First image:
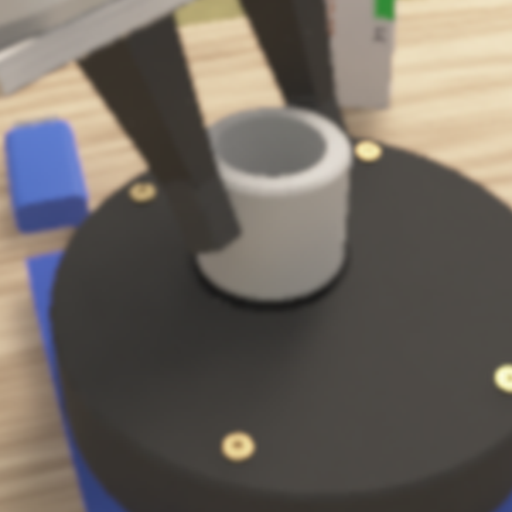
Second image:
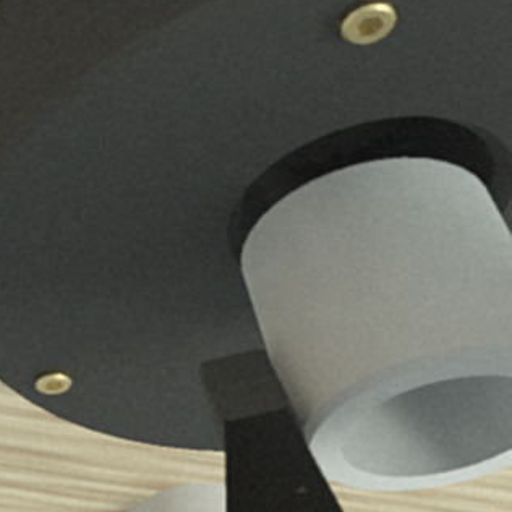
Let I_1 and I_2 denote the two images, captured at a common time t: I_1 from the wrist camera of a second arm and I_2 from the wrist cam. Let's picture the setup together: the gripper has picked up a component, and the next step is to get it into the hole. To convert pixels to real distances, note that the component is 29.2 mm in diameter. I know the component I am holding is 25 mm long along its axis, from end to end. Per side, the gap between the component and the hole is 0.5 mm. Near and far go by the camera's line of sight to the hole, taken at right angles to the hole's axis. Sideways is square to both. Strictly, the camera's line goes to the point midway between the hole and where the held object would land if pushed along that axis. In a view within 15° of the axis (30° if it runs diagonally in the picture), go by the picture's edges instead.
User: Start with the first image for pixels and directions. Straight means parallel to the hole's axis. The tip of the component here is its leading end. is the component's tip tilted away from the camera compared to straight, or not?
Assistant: no

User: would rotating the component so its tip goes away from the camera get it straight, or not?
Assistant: yes

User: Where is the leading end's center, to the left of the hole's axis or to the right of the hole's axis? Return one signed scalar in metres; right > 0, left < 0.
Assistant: +0.0004

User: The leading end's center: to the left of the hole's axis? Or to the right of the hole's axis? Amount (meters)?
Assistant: right, 0.0004 m

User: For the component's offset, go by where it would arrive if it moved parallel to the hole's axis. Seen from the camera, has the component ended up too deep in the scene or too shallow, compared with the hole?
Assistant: Too shallow

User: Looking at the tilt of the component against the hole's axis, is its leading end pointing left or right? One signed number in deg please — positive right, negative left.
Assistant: 0
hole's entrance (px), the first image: (267, 254)
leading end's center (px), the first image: (270, 250)
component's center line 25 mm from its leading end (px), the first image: (271, 145)
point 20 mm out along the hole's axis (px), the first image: (269, 175)
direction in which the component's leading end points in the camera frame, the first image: [-0.05, 0.69, 0.72]
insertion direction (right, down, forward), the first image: [-0.06, 0.67, 0.74]
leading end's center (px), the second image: (363, 241)
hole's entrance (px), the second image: (368, 212)
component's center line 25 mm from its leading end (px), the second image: (443, 428)
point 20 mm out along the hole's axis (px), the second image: (425, 356)
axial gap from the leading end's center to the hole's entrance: 0.0030 m
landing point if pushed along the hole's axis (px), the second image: (356, 222)
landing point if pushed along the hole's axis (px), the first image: (270, 261)

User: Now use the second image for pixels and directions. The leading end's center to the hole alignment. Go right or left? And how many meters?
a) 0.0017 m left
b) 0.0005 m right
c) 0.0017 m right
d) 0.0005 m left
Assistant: c
